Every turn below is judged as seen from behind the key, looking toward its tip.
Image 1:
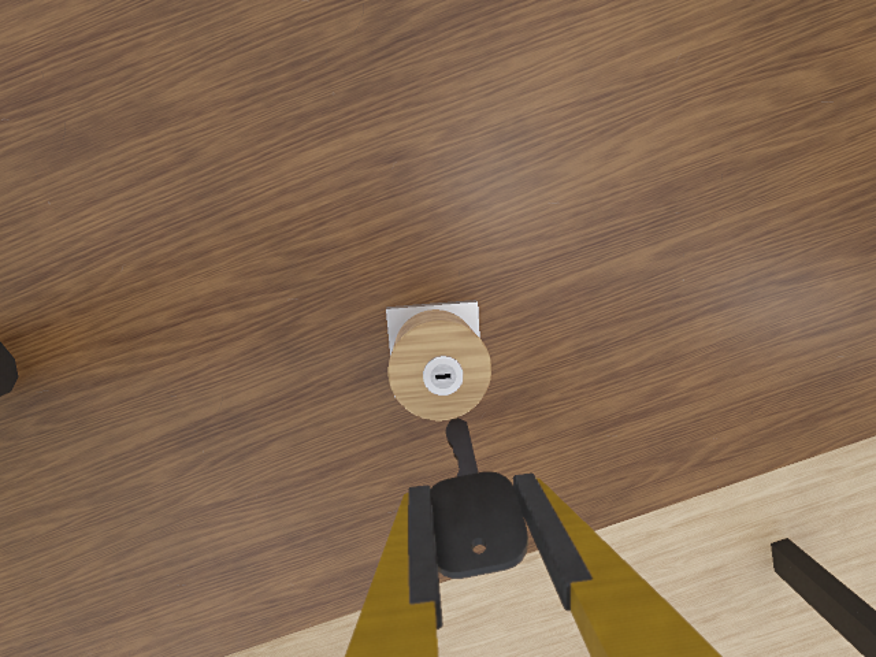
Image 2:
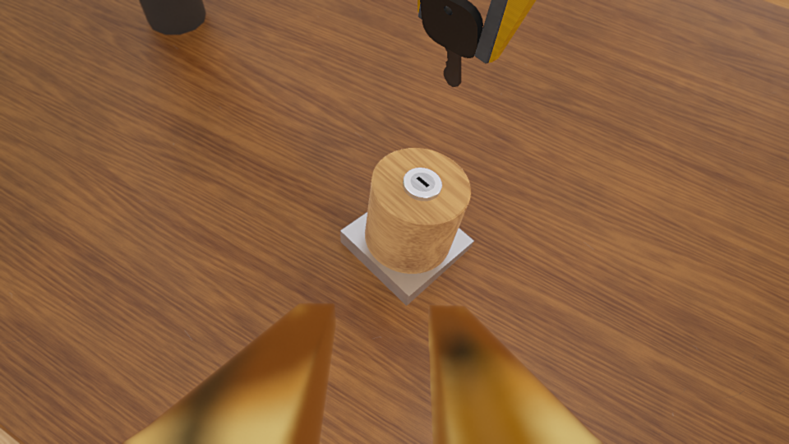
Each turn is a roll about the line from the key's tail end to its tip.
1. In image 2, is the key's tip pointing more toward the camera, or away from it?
Away
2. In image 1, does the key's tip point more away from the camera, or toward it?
Away
